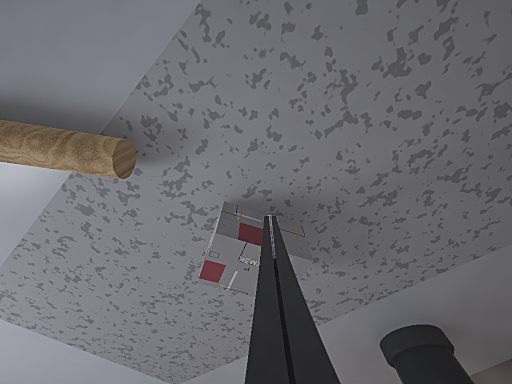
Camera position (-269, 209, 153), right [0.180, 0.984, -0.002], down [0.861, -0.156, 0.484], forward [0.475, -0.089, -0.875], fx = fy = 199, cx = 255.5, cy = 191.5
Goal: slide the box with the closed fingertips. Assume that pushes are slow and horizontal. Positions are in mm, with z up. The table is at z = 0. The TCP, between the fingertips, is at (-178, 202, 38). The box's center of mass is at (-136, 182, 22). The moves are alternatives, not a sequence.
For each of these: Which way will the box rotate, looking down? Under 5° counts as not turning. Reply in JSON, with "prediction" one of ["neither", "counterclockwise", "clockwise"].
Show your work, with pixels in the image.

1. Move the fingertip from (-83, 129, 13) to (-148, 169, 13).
Center of mass: (253, 252)
Path: (214, 287) to (236, 237)
Looking along the push, its line passes 18 mm left of the center of mass.
Pushing on the left turns it clockwise.
Answer: {"prediction": "clockwise"}

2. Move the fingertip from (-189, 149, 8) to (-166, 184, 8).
Center of mass: (253, 252)
Path: (204, 201) to (248, 216)
Looking along the push, its line passes 27 mm left of the center of mass.
Pushing on the left turns it clockwise.
Answer: {"prediction": "clockwise"}

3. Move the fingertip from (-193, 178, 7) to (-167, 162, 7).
Center of mass: (253, 252)
Path: (235, 190) to (225, 218)
Looking along the push, its line passes 34 mm right of the center of mass.
Pushing on the right turns it counterclockwise.
Answer: {"prediction": "counterclockwise"}

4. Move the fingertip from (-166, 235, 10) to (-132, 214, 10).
Center of mass: (253, 252)
Path: (306, 210) to (287, 241)
Looking along the push, its line passes 29 mm left of the center of mass.
Pushing on the left turns it clockwise.
Answer: {"prediction": "clockwise"}

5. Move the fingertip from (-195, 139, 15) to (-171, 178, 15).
Center of mass: (253, 252)
Path: (188, 201) to (240, 218)
Looking along the push, its line passes 28 mm left of the center of mass.
Pushing on the left turns it clockwise.
Answer: {"prediction": "clockwise"}

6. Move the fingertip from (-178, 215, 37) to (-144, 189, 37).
Center of mass: (253, 252)
Path: (286, 221) to (258, 258)
The line of the push goes through the center of mass.
That leaves almost no lever to turn it.
Answer: {"prediction": "neither"}
